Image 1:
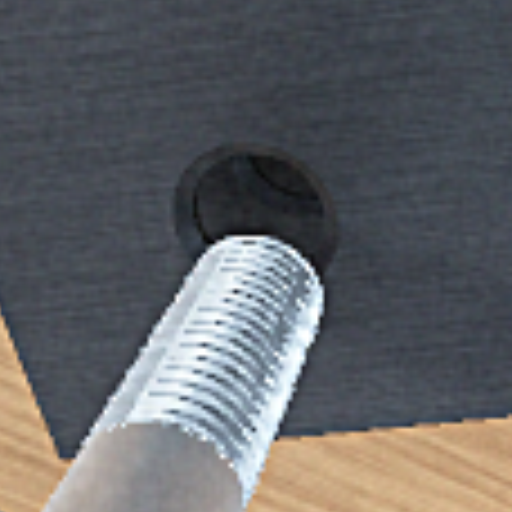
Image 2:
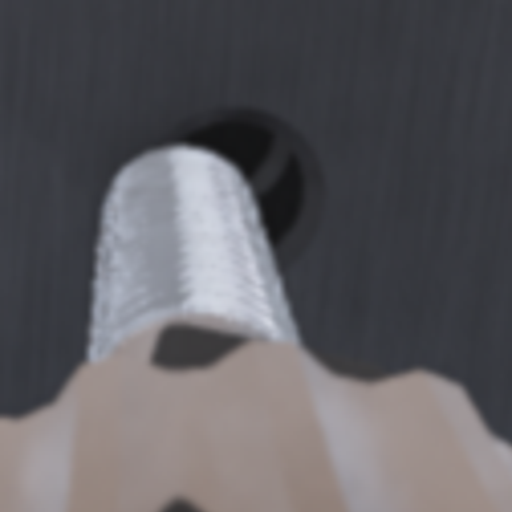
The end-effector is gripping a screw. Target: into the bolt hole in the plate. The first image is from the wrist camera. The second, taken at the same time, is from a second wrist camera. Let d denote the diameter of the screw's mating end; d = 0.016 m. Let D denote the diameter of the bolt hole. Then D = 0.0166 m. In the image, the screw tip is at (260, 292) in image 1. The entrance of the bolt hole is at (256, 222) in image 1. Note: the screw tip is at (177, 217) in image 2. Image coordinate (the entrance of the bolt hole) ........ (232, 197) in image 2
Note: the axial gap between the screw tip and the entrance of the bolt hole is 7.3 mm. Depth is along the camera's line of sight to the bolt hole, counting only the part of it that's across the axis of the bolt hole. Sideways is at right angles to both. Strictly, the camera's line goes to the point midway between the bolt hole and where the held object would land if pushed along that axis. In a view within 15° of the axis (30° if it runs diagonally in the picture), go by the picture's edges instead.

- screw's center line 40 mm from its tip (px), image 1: (170, 471)
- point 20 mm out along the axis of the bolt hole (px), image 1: (217, 290)
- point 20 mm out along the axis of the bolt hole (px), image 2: (249, 261)
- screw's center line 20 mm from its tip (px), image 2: (185, 289)
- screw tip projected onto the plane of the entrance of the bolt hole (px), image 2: (175, 197)
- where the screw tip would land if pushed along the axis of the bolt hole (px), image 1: (272, 268)
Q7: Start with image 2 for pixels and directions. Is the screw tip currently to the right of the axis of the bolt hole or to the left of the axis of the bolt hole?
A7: left
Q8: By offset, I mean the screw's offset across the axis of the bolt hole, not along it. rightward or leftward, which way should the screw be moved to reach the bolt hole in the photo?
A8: rightward
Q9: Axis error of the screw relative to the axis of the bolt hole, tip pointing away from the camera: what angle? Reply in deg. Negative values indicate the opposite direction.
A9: 0
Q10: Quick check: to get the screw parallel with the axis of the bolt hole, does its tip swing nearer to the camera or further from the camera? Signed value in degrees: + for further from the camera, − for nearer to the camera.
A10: 0
